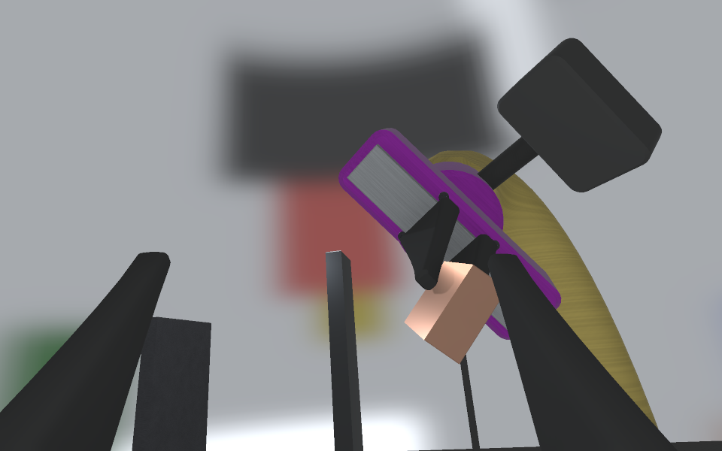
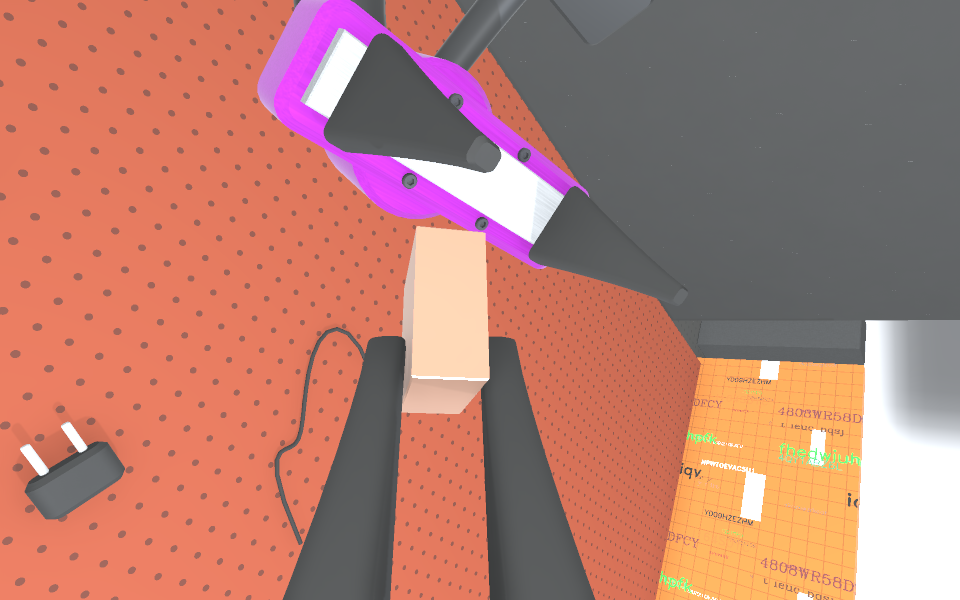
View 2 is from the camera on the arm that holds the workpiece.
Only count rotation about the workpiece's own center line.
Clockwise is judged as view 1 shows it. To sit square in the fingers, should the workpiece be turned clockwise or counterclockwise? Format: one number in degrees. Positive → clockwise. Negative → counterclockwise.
+8

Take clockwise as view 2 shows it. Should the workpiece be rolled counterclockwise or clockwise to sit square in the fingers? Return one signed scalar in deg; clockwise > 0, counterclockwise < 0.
-8

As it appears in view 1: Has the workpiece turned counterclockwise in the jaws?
Yes

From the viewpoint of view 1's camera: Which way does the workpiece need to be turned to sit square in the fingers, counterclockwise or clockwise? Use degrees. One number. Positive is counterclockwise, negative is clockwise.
-8
